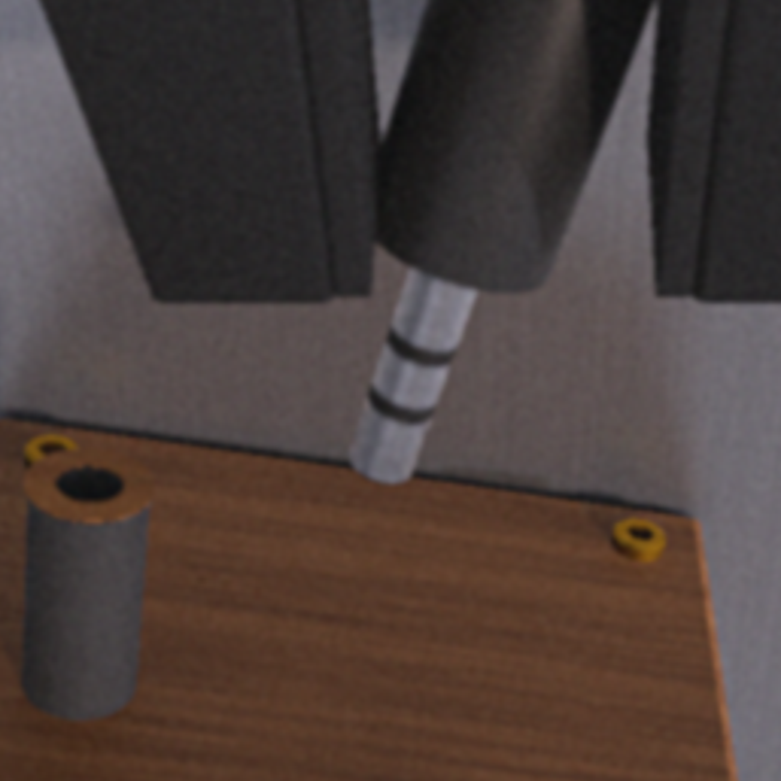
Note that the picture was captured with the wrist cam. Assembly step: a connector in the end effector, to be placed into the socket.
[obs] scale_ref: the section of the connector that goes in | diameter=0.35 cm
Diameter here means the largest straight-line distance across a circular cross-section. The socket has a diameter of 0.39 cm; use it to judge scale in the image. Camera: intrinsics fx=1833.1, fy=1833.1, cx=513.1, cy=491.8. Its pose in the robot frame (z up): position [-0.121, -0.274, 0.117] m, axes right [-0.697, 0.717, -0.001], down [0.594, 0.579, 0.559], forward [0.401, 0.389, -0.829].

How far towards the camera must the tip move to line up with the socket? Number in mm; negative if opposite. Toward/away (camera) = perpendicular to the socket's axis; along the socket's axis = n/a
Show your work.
Tip at (377, 470), socket at (89, 484)
Gap along the axis ≈ 8.3 mm
Pushed straight in, it lands at (358, 594)
Its miss has a component of 83.8 px closer to the camera
Scale that way ≈ 10.47 px/mm
Offset = 83.8 / 10.47 = 8.0 mm
So: -8.0
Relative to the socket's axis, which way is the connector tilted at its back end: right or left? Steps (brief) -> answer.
Tip at (377, 470)
20 mm back along its center line: (495, 130)
If it were straight, that would be at (432, 118)
The difference has a component of 63.6 px right
At about 21.18 px/mm, that's 63.6 / 21.18 = 3.0 mm
Its back end leans asin(3.0 / 20) = 9° that way, so its tip points left
So: Right
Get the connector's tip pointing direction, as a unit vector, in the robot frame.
[0.90, 0.44, 0.02]
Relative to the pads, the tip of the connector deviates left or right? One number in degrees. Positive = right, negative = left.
-18
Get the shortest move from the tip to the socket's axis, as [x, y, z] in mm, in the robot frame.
[9.1, -13.2, -6.9]
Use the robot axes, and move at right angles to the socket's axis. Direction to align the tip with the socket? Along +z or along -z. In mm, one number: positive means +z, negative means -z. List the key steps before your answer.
Move right ≈ -15.5 mm, along [-0.56, 0.82, -0.07]
Move farther from the camera ≈ 8.0 mm, along [0.04, -0.06, -1.00]
z: -15.5 × -0.07 + 8.0 × -1.0 = -6.9 mm
So: -6.9
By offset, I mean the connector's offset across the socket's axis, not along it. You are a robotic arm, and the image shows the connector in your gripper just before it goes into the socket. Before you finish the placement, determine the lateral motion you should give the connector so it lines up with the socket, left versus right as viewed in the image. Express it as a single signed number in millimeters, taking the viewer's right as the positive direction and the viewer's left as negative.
-15.5 mm
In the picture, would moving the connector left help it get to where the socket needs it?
Yes
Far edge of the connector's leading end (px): (377, 458)
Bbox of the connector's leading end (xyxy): [355, 457, 399, 484]
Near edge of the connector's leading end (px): (377, 483)
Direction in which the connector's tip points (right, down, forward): [-0.32, 0.80, 0.51]
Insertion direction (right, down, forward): [-0.17, 0.82, 0.55]
